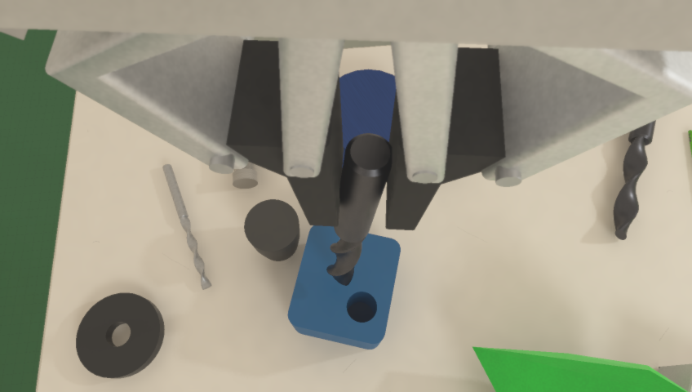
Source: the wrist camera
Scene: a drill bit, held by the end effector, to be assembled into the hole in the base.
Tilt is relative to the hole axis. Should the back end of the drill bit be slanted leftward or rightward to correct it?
It should be slanted leftward.
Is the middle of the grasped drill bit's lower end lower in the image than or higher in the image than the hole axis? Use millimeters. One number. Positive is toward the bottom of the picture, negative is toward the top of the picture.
-11.7
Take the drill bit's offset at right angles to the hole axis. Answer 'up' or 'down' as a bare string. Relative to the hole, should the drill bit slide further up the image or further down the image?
down
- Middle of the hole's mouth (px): (361, 306)
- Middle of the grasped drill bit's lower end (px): (339, 275)
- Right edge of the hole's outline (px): (377, 306)
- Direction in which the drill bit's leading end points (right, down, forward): [-0.08, 0.41, 0.91]
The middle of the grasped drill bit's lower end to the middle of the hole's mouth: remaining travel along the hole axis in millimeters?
Can't tell exactly when looking along the axis: roughly 7 to 29 mm. A side view would help.
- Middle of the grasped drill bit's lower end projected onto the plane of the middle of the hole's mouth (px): (339, 280)
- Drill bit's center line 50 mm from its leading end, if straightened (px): (338, 240)
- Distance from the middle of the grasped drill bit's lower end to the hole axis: 15.3 mm
